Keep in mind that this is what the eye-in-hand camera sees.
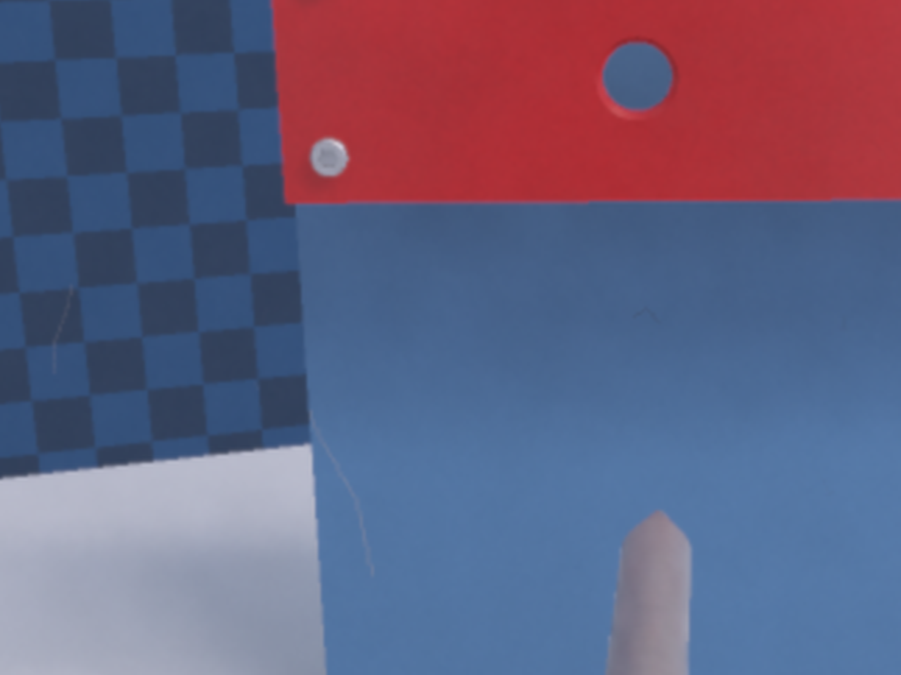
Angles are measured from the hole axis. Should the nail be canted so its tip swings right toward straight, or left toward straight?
Left
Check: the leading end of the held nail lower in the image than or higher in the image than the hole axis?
Lower
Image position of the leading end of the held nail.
(659, 514)
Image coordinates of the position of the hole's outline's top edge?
(637, 43)
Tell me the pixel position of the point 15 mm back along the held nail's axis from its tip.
(652, 593)
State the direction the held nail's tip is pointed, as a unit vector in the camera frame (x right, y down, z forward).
[0.03, -0.32, 0.95]
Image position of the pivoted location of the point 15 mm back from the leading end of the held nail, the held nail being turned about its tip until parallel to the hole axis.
(663, 591)
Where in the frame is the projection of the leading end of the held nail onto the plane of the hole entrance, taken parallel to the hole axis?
(646, 276)
